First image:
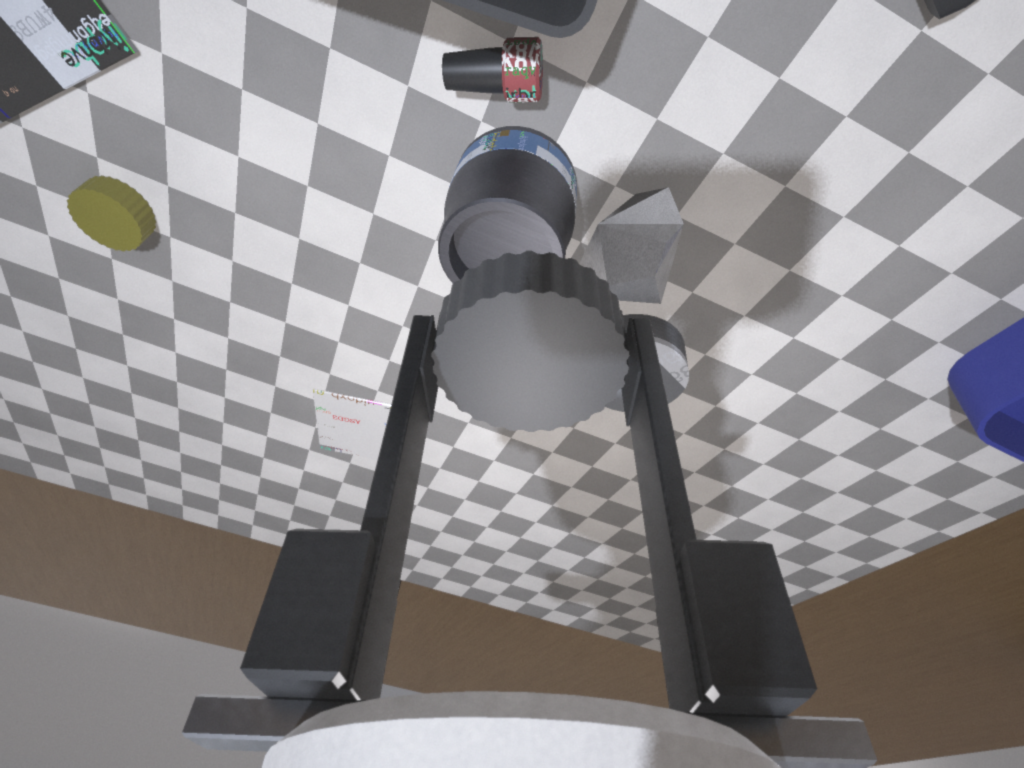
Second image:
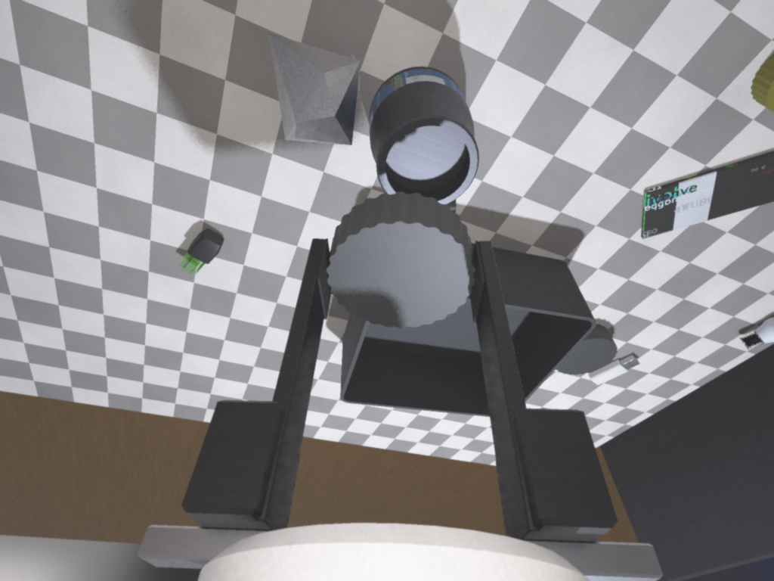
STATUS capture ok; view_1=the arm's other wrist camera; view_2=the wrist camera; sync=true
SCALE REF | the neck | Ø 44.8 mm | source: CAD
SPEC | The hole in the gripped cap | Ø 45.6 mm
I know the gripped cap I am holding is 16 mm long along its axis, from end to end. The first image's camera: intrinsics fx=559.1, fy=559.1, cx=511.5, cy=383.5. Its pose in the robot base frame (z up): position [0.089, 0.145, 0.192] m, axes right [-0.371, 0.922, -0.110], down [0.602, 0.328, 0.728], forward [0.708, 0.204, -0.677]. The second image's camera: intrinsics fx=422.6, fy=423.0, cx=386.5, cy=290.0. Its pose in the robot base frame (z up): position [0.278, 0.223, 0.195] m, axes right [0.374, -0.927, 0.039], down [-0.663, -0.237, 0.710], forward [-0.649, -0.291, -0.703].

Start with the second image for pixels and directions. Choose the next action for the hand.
Tilt the gripped cap's tail end 4° right, pivoting on its leading end. Move the gripped cap 15.5 mm right and 5.9 mm to the near side. Then slide it straight on.
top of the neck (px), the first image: (500, 258)
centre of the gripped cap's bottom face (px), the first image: (530, 329)
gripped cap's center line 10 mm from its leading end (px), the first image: (530, 354)
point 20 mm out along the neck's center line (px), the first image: (493, 294)
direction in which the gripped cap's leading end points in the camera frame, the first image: [0.04, -0.72, 0.69]
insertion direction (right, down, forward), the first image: [0.11, -0.73, 0.68]
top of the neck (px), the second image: (427, 167)
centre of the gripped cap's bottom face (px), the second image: (401, 251)
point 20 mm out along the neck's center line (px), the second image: (433, 192)
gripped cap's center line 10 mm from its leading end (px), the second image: (400, 269)
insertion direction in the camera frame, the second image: [-0.04, -0.71, 0.70]
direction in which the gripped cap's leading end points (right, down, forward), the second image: [0.04, -0.72, 0.69]
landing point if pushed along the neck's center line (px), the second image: (394, 185)
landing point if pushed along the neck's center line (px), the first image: (542, 239)
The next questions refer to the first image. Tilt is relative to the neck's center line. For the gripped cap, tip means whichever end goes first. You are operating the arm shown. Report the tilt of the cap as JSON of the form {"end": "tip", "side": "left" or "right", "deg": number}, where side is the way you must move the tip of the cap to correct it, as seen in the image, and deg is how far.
{"end": "tip", "side": "right", "deg": 4}
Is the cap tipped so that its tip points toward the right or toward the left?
Its tip points toward the left.
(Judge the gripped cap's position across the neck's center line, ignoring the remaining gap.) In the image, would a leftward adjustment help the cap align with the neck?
Yes
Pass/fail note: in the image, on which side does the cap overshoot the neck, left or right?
Right
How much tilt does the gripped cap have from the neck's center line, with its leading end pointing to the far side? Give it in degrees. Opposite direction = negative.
1
